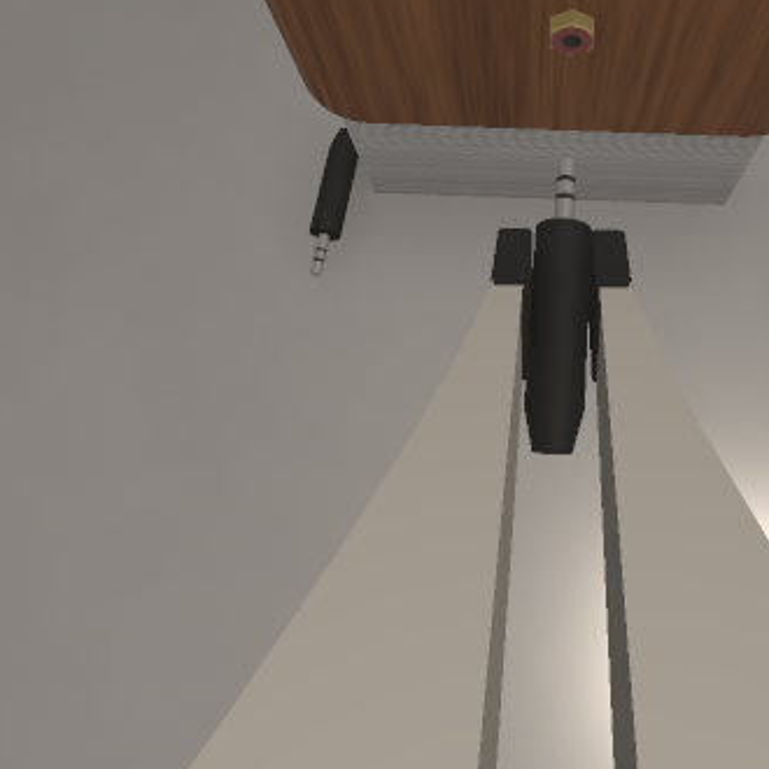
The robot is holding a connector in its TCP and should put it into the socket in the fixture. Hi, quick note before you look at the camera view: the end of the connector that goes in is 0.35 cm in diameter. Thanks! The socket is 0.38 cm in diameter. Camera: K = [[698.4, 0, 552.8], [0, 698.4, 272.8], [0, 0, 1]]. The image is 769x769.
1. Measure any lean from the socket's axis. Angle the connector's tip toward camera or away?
away
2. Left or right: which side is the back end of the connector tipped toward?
Left
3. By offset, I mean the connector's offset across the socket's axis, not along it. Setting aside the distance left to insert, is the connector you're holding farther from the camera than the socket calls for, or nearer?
Farther
